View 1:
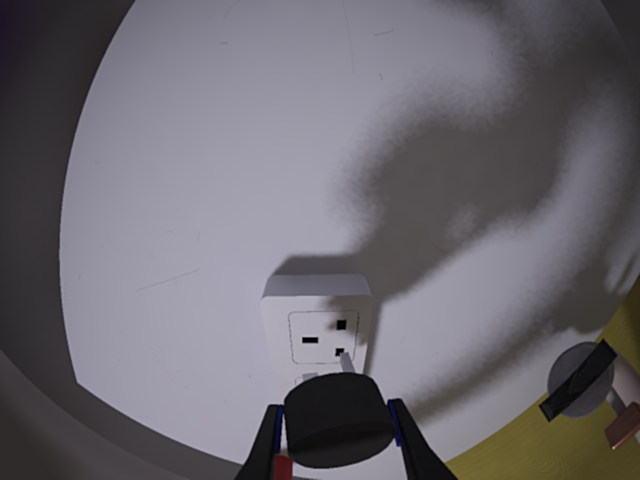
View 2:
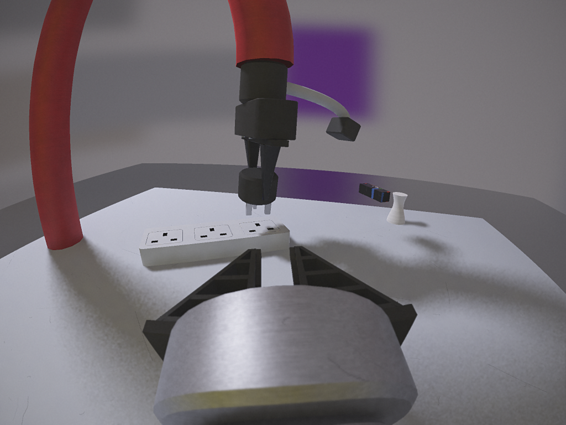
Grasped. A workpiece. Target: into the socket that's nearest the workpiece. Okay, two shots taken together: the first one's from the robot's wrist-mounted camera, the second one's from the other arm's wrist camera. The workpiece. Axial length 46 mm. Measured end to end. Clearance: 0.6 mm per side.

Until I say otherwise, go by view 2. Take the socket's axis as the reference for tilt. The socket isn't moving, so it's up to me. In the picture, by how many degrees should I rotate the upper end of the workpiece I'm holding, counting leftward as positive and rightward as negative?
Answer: 4°

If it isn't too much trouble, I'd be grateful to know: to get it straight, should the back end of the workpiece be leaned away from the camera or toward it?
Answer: Away

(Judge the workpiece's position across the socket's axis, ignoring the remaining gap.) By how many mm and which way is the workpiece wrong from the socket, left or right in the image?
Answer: 4 mm left
